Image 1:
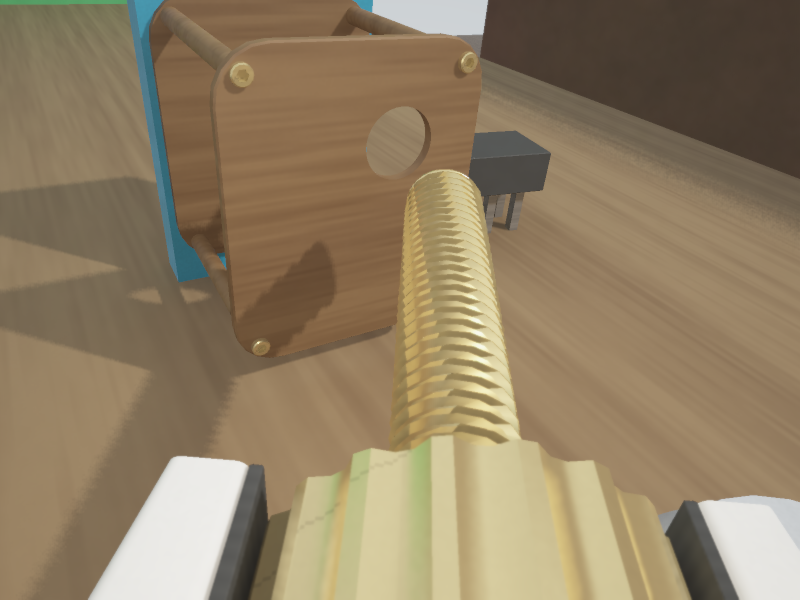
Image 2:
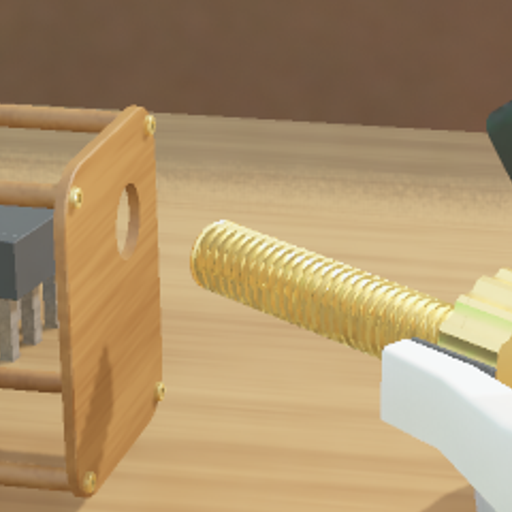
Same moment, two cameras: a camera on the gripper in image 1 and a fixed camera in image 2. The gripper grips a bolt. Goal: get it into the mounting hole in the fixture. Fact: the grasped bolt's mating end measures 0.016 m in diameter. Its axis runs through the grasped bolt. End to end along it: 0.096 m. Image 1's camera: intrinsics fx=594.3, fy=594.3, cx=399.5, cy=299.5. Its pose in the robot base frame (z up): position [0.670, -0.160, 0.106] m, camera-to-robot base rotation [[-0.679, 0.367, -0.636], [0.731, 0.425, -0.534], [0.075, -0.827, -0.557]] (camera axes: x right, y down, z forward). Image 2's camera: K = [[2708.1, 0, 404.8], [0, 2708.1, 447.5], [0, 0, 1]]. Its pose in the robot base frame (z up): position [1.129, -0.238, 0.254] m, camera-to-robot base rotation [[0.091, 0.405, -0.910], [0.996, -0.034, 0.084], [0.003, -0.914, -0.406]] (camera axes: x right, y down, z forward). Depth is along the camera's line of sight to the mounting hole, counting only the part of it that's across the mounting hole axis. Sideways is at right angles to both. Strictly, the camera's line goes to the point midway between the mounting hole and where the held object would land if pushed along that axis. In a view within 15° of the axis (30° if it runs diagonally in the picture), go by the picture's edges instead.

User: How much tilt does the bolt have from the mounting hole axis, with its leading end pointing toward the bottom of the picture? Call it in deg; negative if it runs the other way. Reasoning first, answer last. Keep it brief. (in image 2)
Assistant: Leading end at [215, 254]
50 mm back along its center line: [380, 318]
If it were straight, that would be at [442, 271]
The difference has a component of 49.6 px toward the bottom of the picture
At about 4.82 px/mm, that's 49.6 / 4.82 = 10.3 mm
Its rear end leans asin(10.3 / 50) = 12° that way, so its leading end points toward the top of the picture
So: -12
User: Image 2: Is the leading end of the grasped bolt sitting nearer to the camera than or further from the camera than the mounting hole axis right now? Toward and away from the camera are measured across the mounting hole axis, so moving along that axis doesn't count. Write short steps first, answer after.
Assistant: Image 2: leading end at [215, 254], mounting hole at [128, 221]
Image 1: leading end at [443, 202], mounting hole at [399, 144]
Let g be the gap along the axis, d the offset away from image 2's camera, and s the offset downward in image 2
s ≈ 5.6 mm
In image 2 it looks 19.0 mm out along the axis: 0.96 g + 0.3 d = 19.0
In image 1 it looks 14.1 mm out along the axis: 0.59 g + 0.79 d + 0.19 s = 14.1
Solving: g = 19.1 mm, d = 2.2 mm
So: Further
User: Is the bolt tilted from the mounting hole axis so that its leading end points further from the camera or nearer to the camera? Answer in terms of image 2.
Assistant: Further
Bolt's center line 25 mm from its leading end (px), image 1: [446, 266]
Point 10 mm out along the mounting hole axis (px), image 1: [422, 159]
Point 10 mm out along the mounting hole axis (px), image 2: [172, 225]
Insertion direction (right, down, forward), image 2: [-0.98, -0.09, 0.19]
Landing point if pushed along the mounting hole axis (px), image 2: [129, 247]
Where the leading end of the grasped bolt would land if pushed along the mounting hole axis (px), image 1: [397, 169]
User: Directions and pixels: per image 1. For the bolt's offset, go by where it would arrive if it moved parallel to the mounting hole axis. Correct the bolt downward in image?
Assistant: No
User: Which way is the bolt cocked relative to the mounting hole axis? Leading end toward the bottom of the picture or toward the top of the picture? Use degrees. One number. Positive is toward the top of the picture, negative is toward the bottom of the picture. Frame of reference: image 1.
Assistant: 19
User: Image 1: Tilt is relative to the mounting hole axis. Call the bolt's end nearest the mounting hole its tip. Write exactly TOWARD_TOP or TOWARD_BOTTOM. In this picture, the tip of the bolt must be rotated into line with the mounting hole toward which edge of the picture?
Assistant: TOWARD_BOTTOM
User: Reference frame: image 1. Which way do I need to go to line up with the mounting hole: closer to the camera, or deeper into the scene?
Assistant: Closer to the camera.
